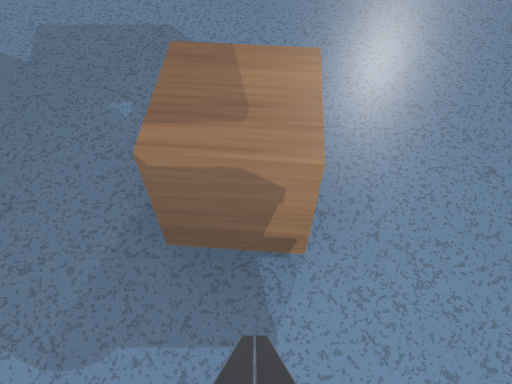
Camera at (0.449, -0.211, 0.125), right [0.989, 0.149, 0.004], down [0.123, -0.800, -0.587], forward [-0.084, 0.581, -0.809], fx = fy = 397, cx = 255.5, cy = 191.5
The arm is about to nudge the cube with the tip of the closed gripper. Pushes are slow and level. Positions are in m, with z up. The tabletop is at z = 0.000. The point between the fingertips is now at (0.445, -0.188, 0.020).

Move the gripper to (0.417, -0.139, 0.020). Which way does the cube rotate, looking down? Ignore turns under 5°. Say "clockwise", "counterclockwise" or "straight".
clockwise

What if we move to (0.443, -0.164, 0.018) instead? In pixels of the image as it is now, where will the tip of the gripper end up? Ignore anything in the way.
(258, 275)

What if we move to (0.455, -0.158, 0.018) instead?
(302, 264)
